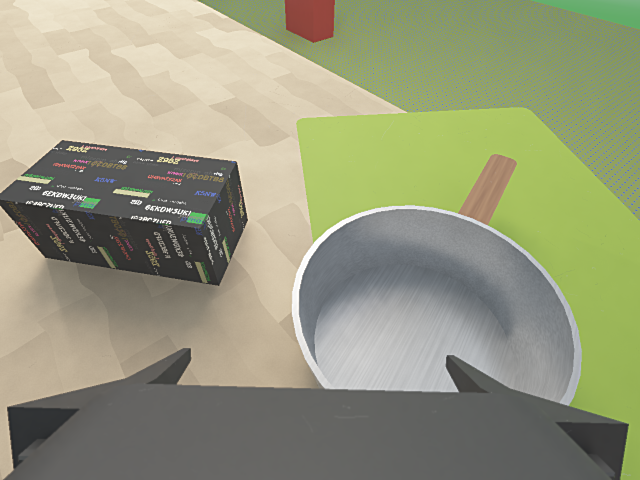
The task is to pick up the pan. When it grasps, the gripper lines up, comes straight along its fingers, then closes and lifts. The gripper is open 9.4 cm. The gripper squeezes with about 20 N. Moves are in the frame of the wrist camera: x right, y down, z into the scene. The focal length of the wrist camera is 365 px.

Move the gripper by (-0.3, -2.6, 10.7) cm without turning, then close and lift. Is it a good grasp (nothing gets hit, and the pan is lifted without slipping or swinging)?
No.
